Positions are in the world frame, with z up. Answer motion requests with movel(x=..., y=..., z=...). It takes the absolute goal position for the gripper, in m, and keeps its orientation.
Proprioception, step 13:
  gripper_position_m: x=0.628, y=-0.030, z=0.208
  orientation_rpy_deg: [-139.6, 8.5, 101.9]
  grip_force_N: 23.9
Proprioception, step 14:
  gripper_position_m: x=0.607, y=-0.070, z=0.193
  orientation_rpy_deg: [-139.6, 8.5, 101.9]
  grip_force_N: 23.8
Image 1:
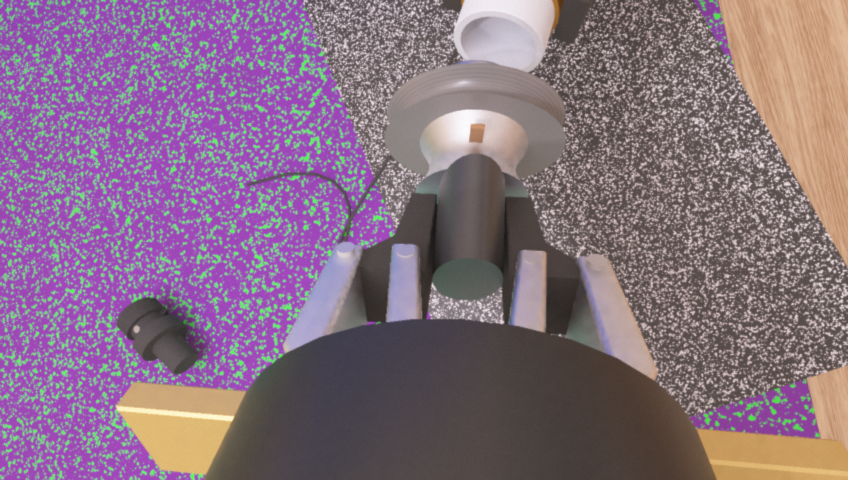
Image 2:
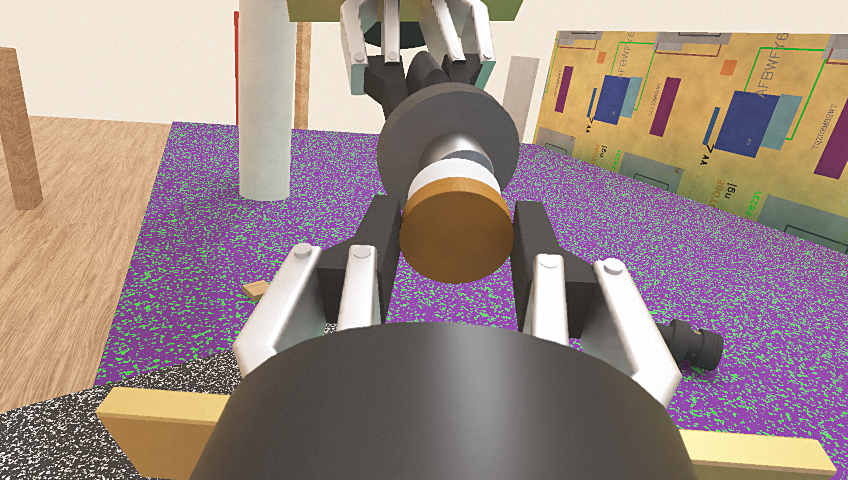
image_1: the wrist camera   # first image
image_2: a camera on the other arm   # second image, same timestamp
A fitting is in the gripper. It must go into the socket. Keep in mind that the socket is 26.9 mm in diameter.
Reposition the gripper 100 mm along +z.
movel(x=0.607, y=-0.070, z=0.293)

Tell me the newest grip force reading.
23.8 N

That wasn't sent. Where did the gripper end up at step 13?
x=0.628, y=-0.030, z=0.208

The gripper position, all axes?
x=0.607, y=-0.070, z=0.193
